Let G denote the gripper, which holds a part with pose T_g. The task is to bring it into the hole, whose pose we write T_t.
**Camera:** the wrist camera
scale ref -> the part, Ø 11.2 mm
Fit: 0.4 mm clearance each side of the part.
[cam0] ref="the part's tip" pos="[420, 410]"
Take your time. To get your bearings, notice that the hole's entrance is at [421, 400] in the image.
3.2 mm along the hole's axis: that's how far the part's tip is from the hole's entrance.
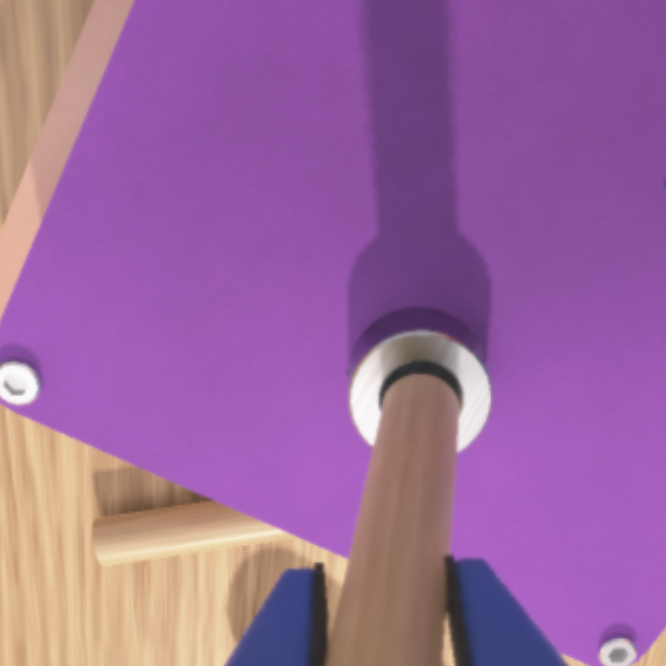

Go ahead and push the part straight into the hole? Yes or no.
No. Tilt the part's tail end 6° to the right and 2° further from the camera, pivoting on its tip. Then push it straight in.

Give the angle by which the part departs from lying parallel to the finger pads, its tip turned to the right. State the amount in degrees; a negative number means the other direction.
6

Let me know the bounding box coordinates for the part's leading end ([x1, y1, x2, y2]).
[382, 374, 459, 445]

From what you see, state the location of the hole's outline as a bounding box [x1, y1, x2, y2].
[380, 362, 461, 437]

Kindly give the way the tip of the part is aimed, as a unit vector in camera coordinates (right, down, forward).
[0.02, -0.49, 0.87]

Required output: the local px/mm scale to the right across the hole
6.9

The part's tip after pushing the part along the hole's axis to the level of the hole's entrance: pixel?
[419, 401]

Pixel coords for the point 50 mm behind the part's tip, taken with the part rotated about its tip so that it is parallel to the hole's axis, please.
[447, 607]

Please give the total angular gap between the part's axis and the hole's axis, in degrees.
7°
